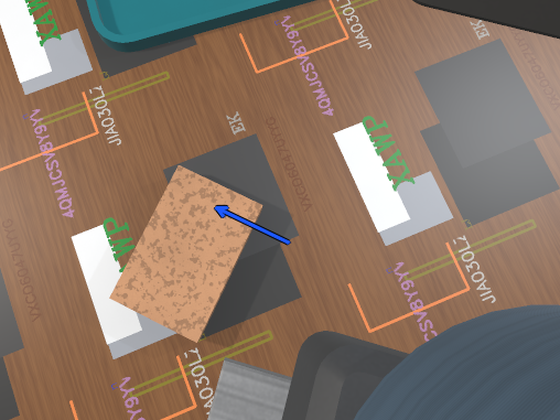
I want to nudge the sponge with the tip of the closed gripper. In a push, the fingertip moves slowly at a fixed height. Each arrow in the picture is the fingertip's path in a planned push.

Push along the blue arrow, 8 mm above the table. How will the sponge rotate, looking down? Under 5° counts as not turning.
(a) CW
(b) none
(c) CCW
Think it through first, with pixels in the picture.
The push goes from [288, 242] to [216, 208].
In the picture, it goes mostly left.
The center of mass is at [189, 252].
The push's line passes above the center of mass.
Pushing left, above the center of mass, turns it counterclockwise.
Answer: c
